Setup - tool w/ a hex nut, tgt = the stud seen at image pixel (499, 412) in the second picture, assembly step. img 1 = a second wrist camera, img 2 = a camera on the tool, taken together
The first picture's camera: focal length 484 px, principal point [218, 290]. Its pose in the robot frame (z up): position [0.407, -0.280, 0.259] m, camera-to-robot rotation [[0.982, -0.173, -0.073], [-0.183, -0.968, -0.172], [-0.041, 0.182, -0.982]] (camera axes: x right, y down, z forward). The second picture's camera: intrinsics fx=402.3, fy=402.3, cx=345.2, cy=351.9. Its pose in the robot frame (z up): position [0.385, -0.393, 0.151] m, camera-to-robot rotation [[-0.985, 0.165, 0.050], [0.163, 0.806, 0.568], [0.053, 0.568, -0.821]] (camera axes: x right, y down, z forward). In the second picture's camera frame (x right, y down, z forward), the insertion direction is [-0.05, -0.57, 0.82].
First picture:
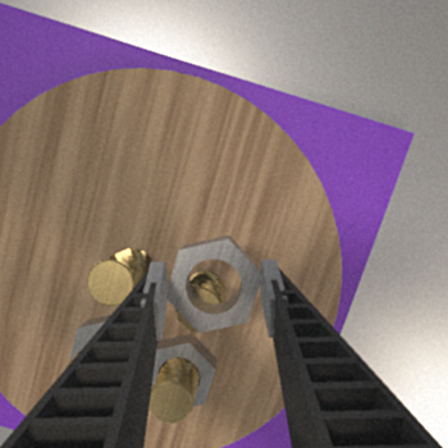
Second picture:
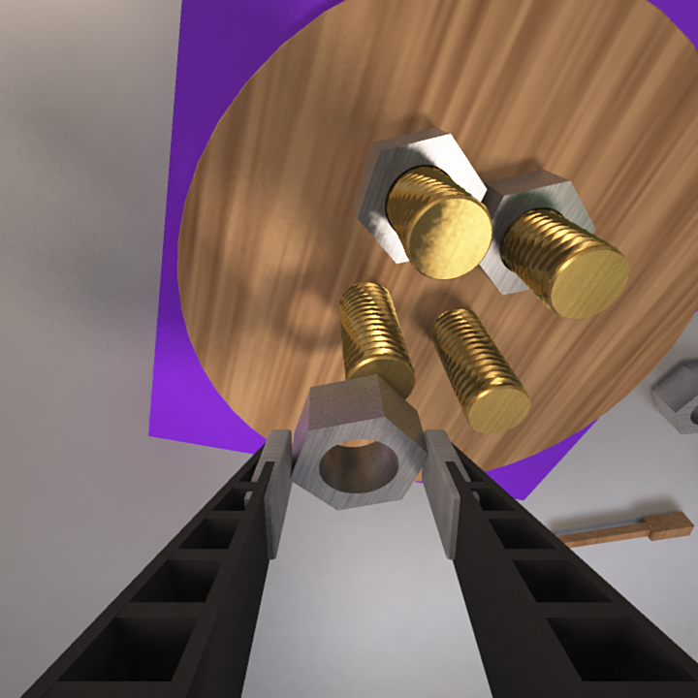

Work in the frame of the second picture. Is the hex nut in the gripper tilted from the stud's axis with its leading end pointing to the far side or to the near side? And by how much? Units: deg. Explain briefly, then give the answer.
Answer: If it were straight, the hex nut would be seen about 45° from end-on
It's seen about 44° from end-on
Its rear end leans 45 - 44 = 1° to the near side, so its leading end points to the far side
So: 1° to the far side
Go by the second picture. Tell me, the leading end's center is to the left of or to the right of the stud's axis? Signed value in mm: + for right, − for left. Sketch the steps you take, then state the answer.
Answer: Leading end at [354, 422], stud at [499, 412]
Gap along the axis ≈ 0.5 mm
Pushed straight on, it lands at [354, 420]
Its miss has a component of 140.4 px left
Scale that way ≈ 3.41 px/mm
Offset = 140.4 / 3.41 = 41.2 mm
So: -41.2
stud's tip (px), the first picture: [110, 283]
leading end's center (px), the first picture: [215, 278]
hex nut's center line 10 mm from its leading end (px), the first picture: [214, 283]
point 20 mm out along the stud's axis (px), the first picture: [96, 292]
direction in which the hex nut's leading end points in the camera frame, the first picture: [0.03, -0.20, 0.98]
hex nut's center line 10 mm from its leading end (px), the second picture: [357, 447]
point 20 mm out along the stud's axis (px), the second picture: [527, 465]
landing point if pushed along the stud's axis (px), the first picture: [215, 278]
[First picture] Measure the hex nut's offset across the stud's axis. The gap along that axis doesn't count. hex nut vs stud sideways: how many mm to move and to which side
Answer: 43.0 mm, left
